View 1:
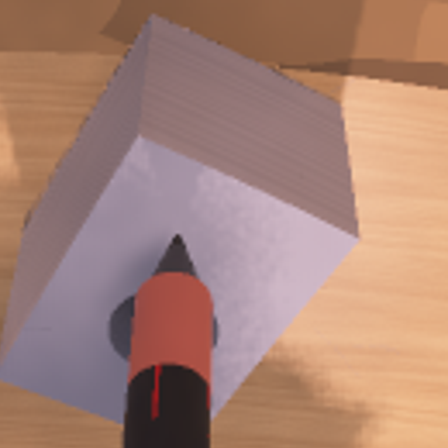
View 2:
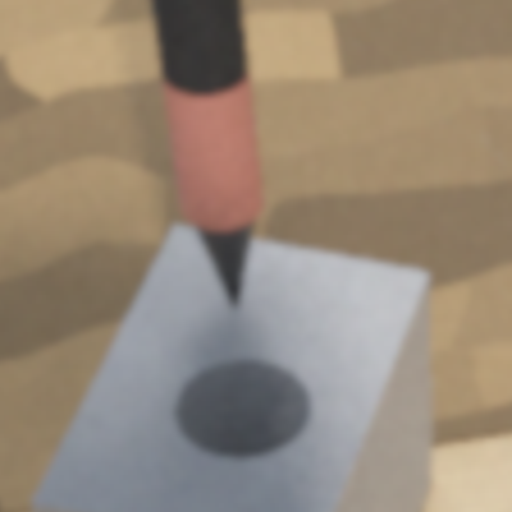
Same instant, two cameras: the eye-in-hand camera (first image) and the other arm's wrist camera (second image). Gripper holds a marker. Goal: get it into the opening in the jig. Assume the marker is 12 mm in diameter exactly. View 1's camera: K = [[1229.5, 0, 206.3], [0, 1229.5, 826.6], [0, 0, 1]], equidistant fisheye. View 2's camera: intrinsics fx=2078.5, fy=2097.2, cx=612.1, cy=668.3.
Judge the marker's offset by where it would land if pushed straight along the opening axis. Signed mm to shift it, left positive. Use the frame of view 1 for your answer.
1.5 mm
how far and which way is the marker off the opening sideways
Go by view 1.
1.5 mm right
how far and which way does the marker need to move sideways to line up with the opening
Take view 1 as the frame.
1.5 mm left
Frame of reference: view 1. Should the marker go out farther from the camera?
Yes
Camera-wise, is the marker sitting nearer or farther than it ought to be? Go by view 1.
nearer
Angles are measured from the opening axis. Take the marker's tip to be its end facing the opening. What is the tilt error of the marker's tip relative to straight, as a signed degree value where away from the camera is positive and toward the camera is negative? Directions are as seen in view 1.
+2°
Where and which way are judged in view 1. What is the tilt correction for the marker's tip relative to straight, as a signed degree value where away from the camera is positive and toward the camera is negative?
-2°
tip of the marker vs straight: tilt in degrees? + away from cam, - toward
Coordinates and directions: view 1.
+2°
